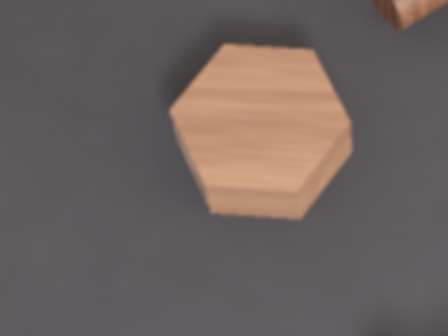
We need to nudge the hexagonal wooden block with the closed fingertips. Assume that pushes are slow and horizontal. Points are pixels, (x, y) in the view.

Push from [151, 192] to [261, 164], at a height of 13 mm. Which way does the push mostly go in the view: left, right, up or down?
right

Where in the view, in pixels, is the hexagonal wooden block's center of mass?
[262, 131]

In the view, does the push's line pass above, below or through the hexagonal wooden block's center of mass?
Below it

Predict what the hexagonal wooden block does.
It slides, and turns counterclockwise by about 20° (seen from above).
